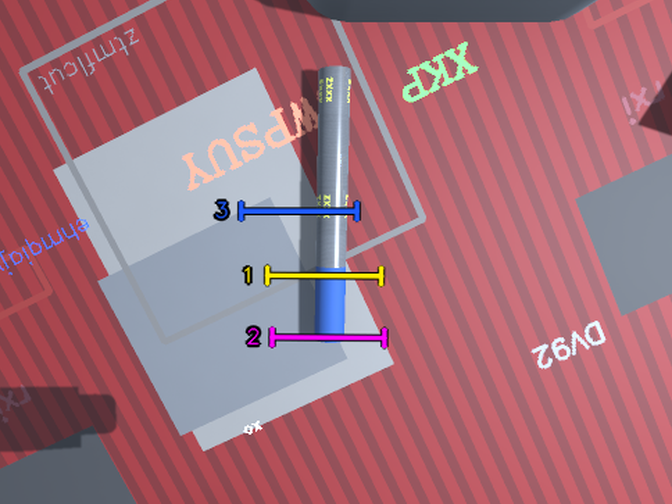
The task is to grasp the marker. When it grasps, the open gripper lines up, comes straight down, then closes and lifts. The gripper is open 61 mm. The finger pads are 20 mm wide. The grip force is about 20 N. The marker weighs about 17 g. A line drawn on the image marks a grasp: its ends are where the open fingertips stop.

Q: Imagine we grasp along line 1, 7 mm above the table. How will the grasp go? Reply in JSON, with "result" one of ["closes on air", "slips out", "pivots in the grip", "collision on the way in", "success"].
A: {"result": "success"}
